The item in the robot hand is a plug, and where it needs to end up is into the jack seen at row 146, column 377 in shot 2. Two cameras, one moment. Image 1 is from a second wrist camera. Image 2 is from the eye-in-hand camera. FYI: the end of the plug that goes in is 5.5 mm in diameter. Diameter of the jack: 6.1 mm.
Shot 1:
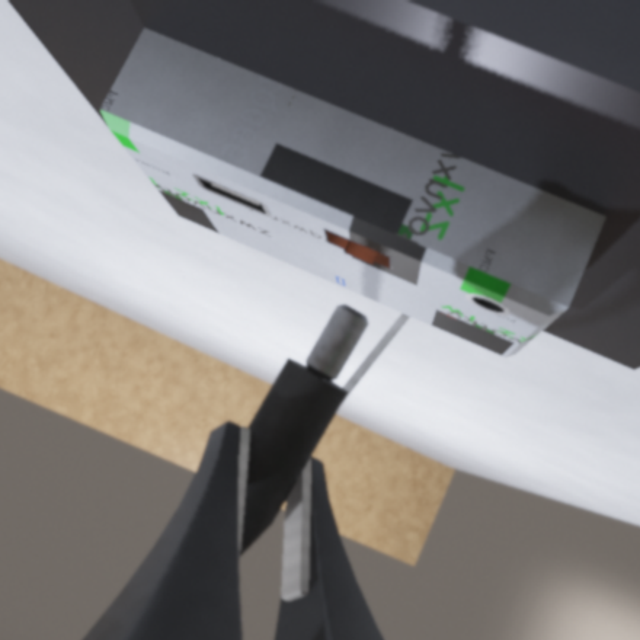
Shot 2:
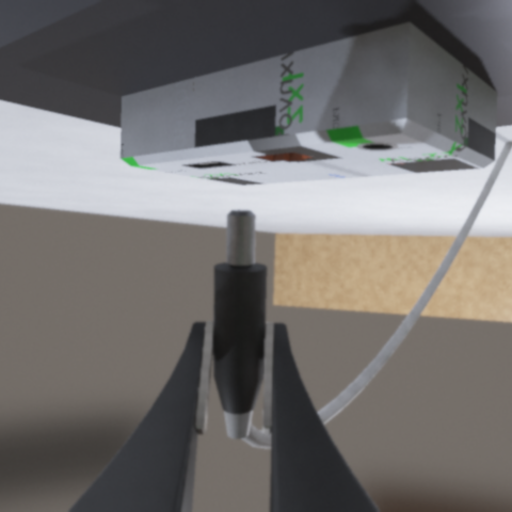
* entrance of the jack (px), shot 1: (488, 304)
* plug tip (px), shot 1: (355, 310)
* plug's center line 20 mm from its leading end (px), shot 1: (287, 428)
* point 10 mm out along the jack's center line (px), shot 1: (465, 356)
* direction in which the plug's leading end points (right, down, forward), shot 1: [0.50, -0.87, 0.00]
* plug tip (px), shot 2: (241, 210)
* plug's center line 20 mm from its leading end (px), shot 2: (240, 311)
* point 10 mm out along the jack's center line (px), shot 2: (376, 196)
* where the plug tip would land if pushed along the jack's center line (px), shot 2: (243, 137)
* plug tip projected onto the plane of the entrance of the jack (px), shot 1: (394, 227)
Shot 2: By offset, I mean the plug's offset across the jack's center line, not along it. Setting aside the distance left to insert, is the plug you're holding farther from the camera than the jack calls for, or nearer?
Nearer
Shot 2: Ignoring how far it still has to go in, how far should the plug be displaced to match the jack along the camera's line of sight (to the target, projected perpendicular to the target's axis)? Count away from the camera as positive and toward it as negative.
+4.4 mm
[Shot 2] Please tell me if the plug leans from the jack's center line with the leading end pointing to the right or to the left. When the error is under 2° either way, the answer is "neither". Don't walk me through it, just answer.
neither
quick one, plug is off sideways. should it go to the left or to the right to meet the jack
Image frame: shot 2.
to the right
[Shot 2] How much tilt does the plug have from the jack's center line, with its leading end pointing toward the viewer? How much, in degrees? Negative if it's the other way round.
10
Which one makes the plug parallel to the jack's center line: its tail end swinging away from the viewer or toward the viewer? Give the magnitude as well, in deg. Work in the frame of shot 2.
toward, 10°
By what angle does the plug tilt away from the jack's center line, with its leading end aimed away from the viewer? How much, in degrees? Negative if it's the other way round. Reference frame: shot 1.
-8
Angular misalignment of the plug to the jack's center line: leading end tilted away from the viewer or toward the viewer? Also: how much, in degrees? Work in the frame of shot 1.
toward, 8°
